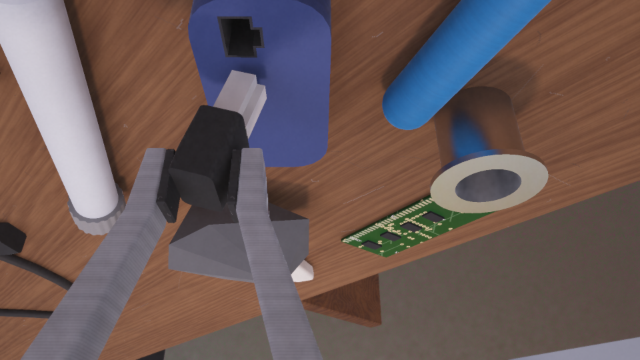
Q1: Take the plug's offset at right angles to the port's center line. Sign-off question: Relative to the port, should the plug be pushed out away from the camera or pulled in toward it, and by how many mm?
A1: In toward the camera, 13 mm
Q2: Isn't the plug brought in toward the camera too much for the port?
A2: No
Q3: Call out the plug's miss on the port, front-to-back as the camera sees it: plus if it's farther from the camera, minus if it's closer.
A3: +13 mm
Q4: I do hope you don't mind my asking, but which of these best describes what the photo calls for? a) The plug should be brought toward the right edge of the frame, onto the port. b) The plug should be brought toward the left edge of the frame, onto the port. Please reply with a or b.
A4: b
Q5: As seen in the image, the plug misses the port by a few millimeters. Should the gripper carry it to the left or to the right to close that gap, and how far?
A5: To the left, 4 mm
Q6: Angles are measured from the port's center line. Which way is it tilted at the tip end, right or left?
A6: right
